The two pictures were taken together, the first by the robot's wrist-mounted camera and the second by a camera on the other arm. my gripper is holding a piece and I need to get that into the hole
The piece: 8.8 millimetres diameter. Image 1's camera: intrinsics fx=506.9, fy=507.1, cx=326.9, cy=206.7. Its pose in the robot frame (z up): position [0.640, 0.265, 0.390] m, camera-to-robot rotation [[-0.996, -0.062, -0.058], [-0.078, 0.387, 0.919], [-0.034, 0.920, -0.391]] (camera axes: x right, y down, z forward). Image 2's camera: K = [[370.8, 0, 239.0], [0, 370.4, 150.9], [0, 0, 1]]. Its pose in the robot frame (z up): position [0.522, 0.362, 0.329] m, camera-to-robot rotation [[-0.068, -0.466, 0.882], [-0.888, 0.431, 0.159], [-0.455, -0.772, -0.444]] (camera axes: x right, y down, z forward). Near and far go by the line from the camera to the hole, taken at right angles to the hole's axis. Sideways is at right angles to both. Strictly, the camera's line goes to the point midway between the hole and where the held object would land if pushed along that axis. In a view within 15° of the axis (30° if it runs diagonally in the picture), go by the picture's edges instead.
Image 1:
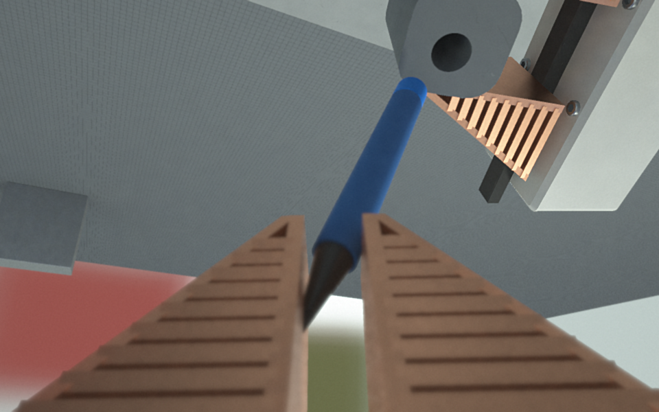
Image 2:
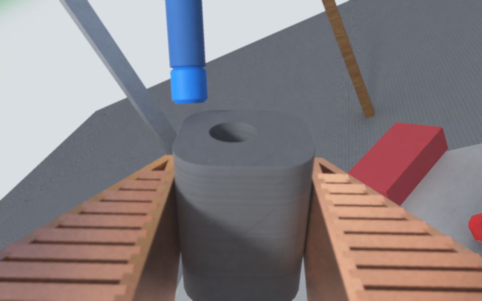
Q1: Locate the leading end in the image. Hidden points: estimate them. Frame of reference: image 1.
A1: (412, 89)

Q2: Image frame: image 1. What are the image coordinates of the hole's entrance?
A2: (451, 52)

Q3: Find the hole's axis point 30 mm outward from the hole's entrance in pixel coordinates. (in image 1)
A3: (476, 104)

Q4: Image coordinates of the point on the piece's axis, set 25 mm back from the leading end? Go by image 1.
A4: (391, 133)

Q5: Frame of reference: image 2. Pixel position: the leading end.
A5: (190, 103)

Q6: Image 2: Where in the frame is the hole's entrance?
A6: (233, 131)

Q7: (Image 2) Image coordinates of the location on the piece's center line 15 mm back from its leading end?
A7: (186, 40)

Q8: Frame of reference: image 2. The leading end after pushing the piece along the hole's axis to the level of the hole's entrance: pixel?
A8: (190, 116)

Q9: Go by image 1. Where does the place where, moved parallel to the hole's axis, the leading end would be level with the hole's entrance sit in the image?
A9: (410, 84)

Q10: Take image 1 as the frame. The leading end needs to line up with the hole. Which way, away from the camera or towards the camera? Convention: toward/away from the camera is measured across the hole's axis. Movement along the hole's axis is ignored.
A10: Towards

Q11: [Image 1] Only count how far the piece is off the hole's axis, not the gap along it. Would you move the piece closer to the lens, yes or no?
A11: Yes

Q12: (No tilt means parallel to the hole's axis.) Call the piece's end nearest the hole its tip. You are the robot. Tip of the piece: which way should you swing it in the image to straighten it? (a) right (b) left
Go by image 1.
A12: b

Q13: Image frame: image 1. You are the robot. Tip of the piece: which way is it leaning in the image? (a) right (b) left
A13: a

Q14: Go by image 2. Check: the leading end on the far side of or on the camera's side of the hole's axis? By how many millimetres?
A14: Far side, 10 mm
